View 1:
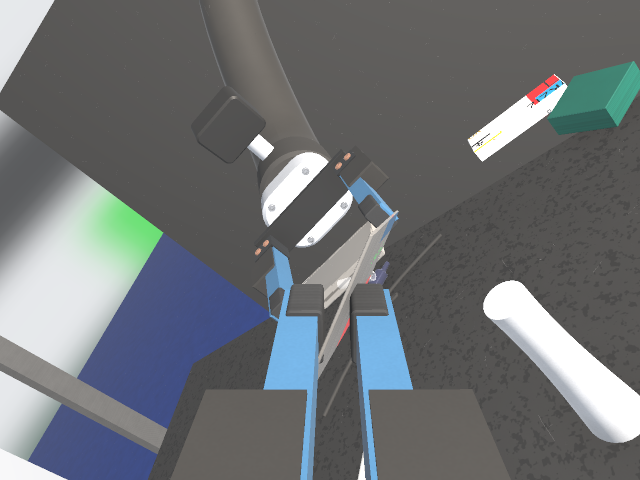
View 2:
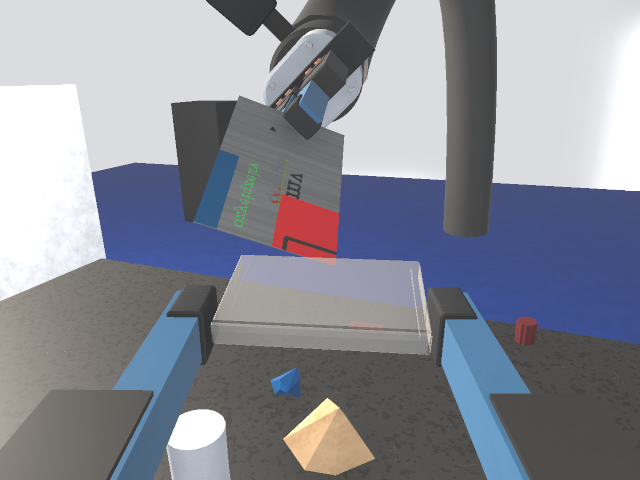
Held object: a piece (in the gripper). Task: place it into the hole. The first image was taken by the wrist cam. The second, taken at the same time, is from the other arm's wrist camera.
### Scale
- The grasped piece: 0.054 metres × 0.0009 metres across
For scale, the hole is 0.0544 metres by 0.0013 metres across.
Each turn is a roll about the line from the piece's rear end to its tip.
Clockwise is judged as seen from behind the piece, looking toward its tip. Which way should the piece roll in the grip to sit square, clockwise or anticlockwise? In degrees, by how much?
23° anticlockwise
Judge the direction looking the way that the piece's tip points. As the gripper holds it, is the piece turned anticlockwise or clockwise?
clockwise
